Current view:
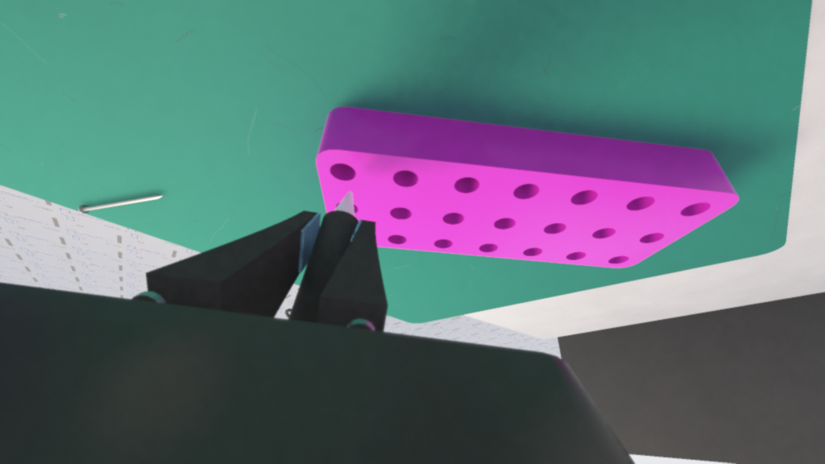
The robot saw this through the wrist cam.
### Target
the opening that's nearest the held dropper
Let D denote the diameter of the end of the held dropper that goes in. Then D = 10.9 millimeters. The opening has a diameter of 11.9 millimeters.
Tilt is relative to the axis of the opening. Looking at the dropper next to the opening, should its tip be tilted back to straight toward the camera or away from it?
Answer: Its tip should be tilted back toward the camera.
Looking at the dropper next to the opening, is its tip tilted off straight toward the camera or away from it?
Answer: Its tip is tilted off away from the camera.
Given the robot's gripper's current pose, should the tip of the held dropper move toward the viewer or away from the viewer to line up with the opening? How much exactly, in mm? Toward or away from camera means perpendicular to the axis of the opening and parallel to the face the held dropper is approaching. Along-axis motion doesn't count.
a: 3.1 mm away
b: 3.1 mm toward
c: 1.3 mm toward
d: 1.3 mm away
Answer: c
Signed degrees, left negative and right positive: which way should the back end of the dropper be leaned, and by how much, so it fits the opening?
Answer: +4°
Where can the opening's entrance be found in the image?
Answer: (342, 172)
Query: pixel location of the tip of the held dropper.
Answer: (350, 193)
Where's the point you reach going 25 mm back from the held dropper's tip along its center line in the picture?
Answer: (338, 235)
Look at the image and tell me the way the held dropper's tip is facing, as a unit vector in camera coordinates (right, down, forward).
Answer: [0.06, -0.75, 0.66]
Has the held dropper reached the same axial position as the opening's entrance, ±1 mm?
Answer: No
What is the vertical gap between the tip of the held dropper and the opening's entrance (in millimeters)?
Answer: 9.7
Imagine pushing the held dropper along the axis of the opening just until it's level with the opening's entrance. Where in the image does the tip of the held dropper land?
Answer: (353, 176)
